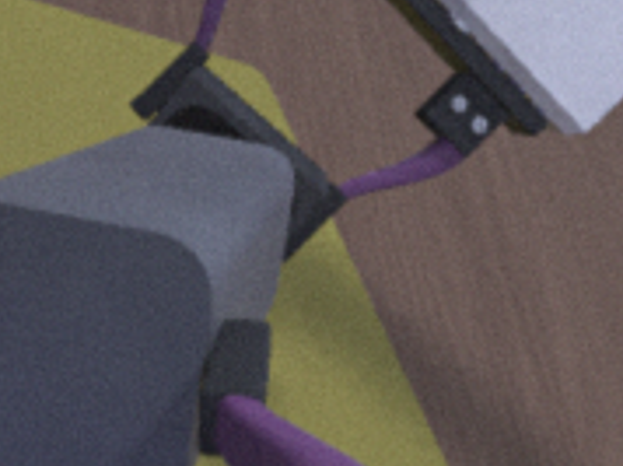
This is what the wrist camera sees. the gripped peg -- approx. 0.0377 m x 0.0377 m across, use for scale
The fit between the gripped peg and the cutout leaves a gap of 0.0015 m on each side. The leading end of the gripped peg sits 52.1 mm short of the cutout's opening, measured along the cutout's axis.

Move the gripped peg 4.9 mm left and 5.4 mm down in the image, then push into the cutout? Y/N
No. Swing the gripped peg's tail end 5° right and 2° down in the image, pivoting on its tip. Roll it 32° clockwise, as seen from its tail end. Then make that move, and guide it straight in.
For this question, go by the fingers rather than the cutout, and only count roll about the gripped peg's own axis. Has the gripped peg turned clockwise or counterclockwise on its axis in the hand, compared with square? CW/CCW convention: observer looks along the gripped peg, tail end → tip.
clockwise
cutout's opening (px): (201, 201)
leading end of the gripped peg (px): (198, 223)
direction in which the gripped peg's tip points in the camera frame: [0.12, -0.18, 0.98]
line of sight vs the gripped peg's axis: 15°
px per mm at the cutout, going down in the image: 3.8
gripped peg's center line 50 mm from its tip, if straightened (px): (164, 287)
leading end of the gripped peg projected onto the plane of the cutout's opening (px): (219, 181)
